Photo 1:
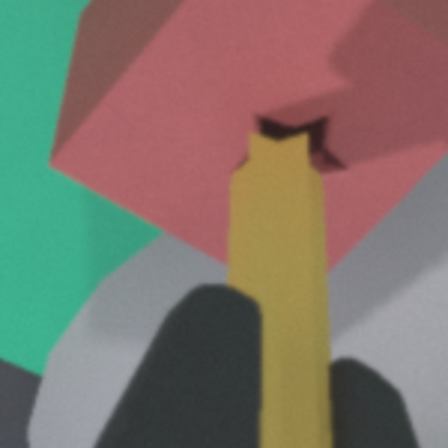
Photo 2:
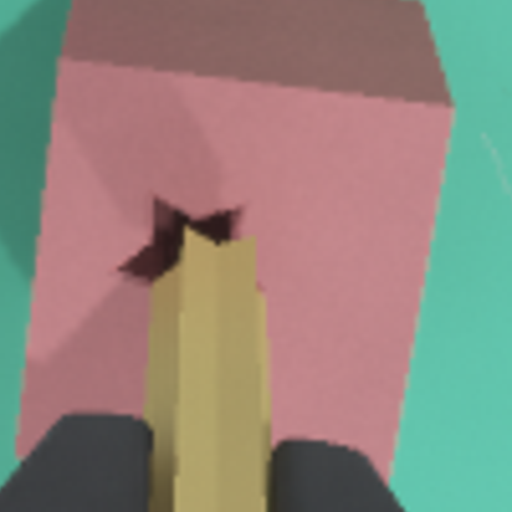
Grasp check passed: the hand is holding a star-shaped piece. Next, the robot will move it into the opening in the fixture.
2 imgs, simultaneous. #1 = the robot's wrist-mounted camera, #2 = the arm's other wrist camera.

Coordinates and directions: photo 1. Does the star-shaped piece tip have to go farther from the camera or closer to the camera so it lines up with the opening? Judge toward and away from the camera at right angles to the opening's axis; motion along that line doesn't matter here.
Farther
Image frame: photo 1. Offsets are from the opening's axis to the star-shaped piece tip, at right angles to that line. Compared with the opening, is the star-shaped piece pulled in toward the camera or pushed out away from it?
Pulled in
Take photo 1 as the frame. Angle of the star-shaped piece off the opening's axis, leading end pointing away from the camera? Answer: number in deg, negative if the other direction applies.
1
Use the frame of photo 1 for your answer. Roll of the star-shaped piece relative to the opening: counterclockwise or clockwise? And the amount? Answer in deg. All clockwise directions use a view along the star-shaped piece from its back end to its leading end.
1° clockwise
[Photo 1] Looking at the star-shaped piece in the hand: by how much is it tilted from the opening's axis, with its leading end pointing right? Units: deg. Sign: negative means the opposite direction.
-1
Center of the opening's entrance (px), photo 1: (292, 157)
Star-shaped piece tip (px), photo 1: (277, 164)
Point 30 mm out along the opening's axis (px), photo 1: (293, 360)
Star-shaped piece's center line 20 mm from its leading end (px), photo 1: (278, 292)
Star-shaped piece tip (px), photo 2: (212, 275)
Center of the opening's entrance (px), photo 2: (189, 259)
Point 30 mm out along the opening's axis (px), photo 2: (183, 433)
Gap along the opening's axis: 3 mm
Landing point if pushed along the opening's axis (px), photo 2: (212, 261)
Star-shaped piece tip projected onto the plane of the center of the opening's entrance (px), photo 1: (277, 148)
